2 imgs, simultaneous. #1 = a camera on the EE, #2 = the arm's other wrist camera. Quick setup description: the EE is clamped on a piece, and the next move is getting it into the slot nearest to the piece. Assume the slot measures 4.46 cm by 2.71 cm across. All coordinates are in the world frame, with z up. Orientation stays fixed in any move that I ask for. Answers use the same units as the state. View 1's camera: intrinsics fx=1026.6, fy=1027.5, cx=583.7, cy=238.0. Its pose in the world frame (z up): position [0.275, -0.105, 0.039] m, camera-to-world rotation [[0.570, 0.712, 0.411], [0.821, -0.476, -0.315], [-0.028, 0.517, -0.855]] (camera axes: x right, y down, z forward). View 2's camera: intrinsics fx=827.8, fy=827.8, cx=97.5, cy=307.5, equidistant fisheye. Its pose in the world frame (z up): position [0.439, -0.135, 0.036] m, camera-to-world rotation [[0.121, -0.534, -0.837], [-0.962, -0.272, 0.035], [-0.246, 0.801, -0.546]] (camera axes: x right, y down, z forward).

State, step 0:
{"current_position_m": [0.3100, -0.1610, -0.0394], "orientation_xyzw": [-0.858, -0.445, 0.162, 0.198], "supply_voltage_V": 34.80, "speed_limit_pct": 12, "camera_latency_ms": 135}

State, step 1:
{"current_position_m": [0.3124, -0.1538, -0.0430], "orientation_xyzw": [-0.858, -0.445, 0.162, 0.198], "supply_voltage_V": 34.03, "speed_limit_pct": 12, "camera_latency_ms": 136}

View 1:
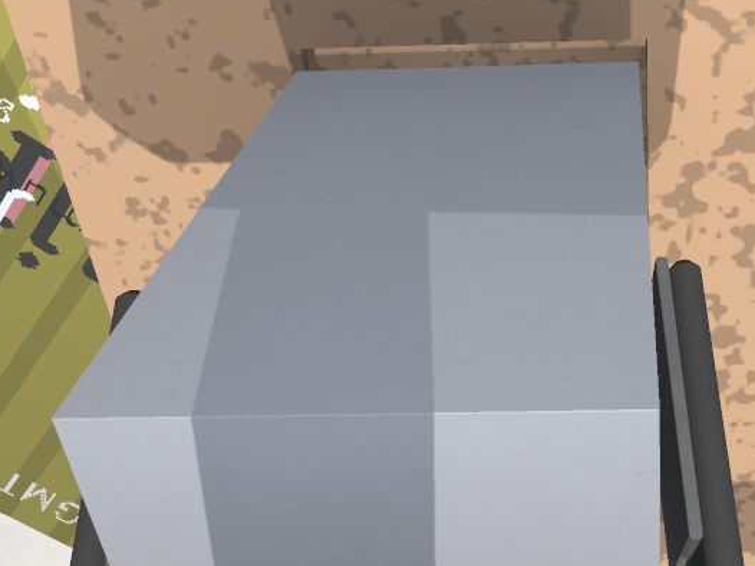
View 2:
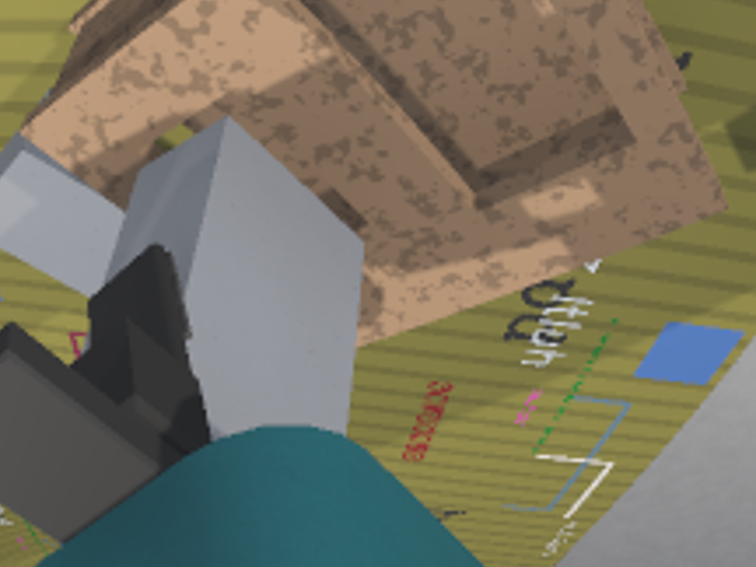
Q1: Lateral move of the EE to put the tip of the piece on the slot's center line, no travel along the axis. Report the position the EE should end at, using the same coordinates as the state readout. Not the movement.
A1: [0.3125, -0.1536, -0.0430]
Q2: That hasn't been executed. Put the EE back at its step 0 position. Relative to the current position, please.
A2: [-0.0024, -0.0072, 0.0036]
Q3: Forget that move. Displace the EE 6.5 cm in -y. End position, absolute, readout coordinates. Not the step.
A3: [0.3124, -0.2188, -0.0430]
